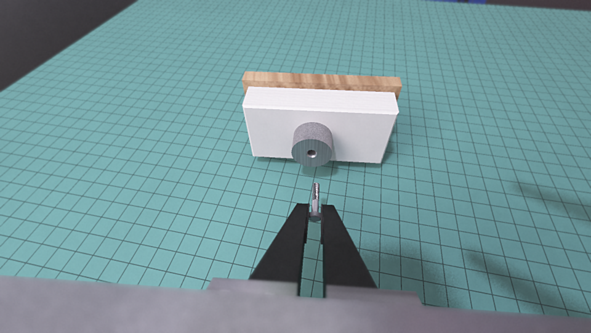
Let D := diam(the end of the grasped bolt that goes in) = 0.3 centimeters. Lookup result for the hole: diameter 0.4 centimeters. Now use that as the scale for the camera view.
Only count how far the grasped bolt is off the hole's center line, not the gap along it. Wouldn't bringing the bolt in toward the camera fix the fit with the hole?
Yes

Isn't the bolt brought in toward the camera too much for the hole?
No

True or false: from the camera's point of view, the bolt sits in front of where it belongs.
False

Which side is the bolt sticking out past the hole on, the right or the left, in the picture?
right

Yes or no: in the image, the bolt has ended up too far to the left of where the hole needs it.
No

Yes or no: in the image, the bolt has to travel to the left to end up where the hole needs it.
Yes
